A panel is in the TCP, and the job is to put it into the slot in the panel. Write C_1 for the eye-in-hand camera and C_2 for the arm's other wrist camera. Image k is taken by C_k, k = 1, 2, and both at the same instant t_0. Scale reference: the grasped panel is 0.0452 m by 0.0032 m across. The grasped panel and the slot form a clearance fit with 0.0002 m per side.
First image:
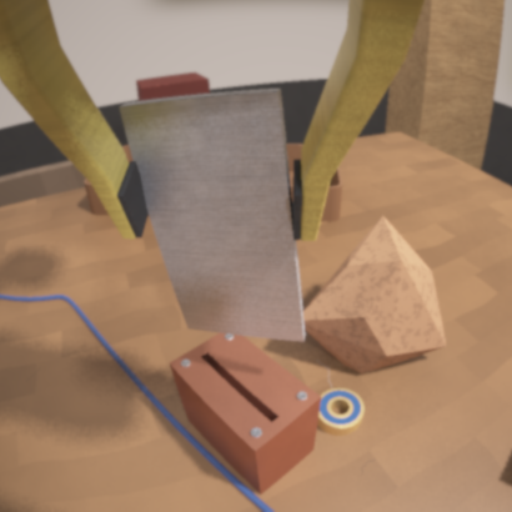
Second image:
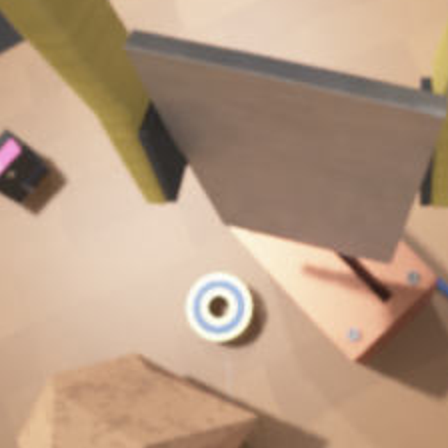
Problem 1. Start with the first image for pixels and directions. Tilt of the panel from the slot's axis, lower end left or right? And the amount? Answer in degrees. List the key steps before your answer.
Lower end at (244, 332)
50 mm back along its center line: (217, 219)
If it were straight, that would be at (235, 216)
The difference has a component of 17.5 px left
At about 3.37 px/mm, that's 17.5 / 3.37 = 5.2 mm
Its top leans asin(5.2 / 50) = 6° that way, so its lower end points right
=> right, 6 degrees

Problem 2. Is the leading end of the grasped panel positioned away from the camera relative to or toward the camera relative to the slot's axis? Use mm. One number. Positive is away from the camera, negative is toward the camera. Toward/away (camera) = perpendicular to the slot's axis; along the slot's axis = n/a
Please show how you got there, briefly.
The first image: lower end at (244, 332), slot at (236, 384)
The second image: lower end at (307, 240), slot at (336, 245)
Let g be the gap along the axis, d the offset away from the first image's camera, and s the offset to the right in the first image
s ≈ 5.3 mm
In the first image it looks 19.0 mm out along the axis: 0.58 g + 0.81 d - 0.02 s = 19.0
In the second image it looks 4.5 mm out along the axis: 0.25 g - 0.93 d + 0.28 s = 4.5
Solving: g = 27.2 mm, d = 4.1 mm
=> 4.1

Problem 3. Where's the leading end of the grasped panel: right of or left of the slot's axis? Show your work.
Lower end at (244, 332), slot at (236, 384)
Gap along the axis ≈ 27.3 mm
Pushed straight in, it lands at (248, 376)
Its miss has a component of 12.7 px right
Scale that way ≈ 2.41 px/mm
Offset = 12.7 / 2.41 = 5.3 mm
=> right

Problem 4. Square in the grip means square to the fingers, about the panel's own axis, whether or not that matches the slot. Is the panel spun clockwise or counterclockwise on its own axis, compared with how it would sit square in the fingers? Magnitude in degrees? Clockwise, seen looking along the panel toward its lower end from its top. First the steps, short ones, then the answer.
Across its lower end, its midline runs from (189, 325) to (304, 338)
Square in the fingers, that would run from (186, 334) to (305, 329)
So it's rolled about 11° clockwise
=> clockwise, 11 degrees

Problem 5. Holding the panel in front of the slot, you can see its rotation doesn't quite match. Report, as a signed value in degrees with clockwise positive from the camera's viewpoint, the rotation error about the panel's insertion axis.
-34 degrees

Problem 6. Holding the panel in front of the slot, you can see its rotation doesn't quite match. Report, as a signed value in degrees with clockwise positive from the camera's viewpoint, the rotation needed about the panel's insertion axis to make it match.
+34 degrees
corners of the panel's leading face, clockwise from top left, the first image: (191, 323), (305, 335), (303, 341), (188, 328)
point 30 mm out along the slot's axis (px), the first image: (230, 337)
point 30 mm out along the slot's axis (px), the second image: (324, 219)
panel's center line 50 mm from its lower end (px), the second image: (295, 170)
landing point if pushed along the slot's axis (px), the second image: (320, 261)

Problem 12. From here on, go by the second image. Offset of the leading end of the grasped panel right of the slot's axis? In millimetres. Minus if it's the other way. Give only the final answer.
-4.6
